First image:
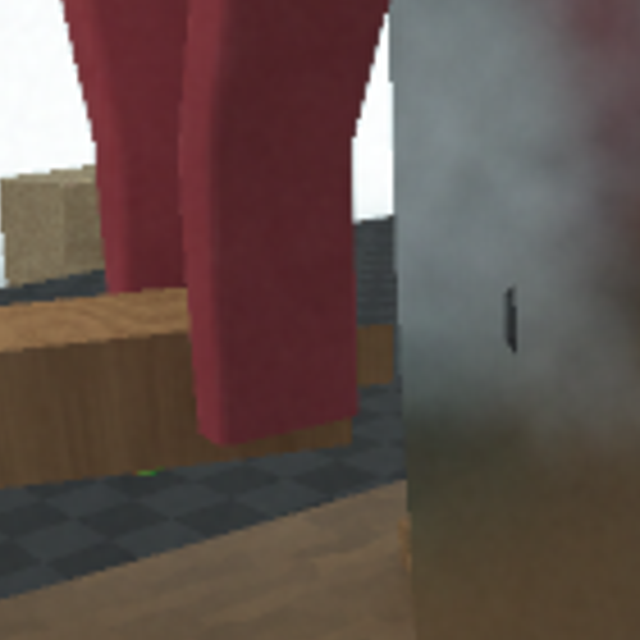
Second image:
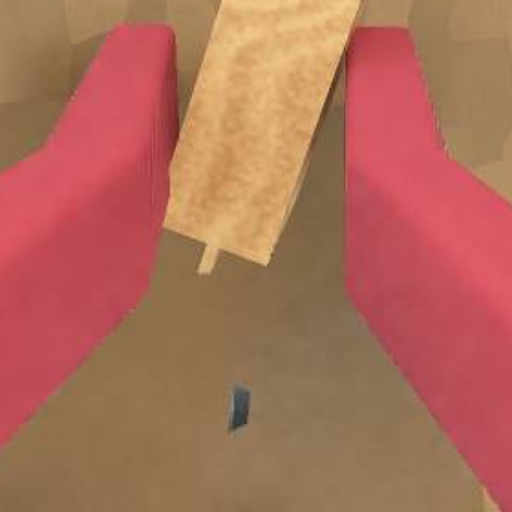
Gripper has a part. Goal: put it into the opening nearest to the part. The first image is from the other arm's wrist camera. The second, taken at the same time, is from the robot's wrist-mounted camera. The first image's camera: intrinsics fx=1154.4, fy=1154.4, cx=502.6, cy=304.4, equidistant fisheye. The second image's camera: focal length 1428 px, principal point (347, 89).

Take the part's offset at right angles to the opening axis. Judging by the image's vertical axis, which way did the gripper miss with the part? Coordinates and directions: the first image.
Down
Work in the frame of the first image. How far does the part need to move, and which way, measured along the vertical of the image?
0.8 mm toward the top
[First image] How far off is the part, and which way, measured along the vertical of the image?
0.8 mm toward the bottom
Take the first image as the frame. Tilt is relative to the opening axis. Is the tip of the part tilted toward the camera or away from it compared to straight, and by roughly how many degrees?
Toward the camera, 17°
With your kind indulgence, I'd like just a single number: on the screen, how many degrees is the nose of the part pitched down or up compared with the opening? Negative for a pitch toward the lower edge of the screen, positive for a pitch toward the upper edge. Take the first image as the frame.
-5°
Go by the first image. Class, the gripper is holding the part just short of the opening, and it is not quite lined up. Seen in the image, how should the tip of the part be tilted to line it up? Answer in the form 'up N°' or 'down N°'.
up 5°
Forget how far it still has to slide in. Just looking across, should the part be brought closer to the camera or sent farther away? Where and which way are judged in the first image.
farther away
